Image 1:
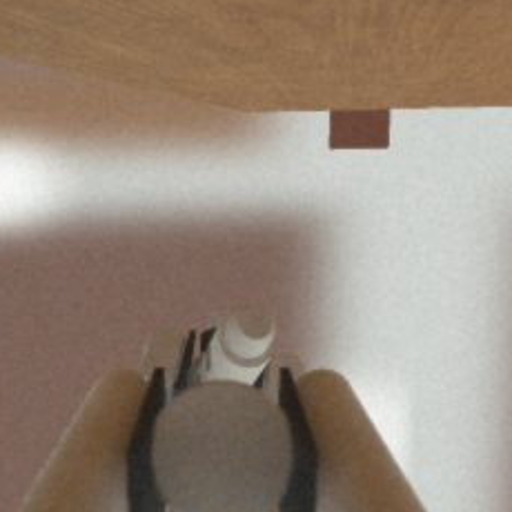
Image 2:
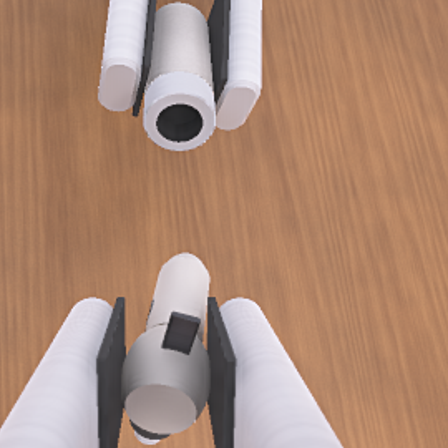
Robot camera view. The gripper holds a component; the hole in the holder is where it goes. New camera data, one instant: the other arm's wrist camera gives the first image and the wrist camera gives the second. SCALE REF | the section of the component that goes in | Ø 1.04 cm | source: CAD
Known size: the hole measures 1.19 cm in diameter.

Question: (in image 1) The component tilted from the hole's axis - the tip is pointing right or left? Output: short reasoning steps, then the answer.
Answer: Tip at [254, 323]
30 mm back along its center line: [228, 369]
If it were straight, that would be at [249, 338]
The difference has a component of 21.8 px left
At about 3.96 px/mm, that's 21.8 / 3.96 = 5.5 mm
Its tail end leans asin(5.5 / 30) = 11° that way, so its tip points right
Answer: right
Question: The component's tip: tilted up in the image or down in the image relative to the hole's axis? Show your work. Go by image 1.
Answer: Tip at [254, 323]
30 mm back along its center line: [228, 369]
If it were straight, that would be at [249, 338]
The difference has a component of 31.3 px down in the image
At about 3.94 px/mm, that's 31.3 / 3.94 = 7.9 mm
Its tail end leans asin(7.9 / 30) = 15° that way, so its tip points up in the image
Answer: up
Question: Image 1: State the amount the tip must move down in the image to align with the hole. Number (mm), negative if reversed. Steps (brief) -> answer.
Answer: Tip at [254, 323], hole at [222, 444]
Gap along the axis ≈ 24.8 mm
Pushed straight in, it lands at [260, 305]
Its miss has a component of 139.1 px up in the image
Scale that way ≈ 5.51 px/mm
Offset = 139.1 / 5.51 = 25.2 mm
Answer: 25.2
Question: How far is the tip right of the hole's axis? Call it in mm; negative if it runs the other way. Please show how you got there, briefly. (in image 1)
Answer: Tip at [254, 323], hole at [222, 444]
Gap along the axis ≈ 24.8 mm
Pushed straight in, it lands at [260, 305]
Its miss has a component of 39.0 px right
Scale that way ≈ 5.52 px/mm
Offset = 39.0 / 5.52 = 7.1 mm
Answer: 7.1
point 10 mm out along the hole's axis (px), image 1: [222, 443]
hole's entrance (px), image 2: [179, 123]
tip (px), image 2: [186, 265]
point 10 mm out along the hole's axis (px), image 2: [180, 149]
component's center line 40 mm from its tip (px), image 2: [166, 373]
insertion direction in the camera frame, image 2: [0.00, -0.79, 0.62]
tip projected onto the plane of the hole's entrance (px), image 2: [184, 198]
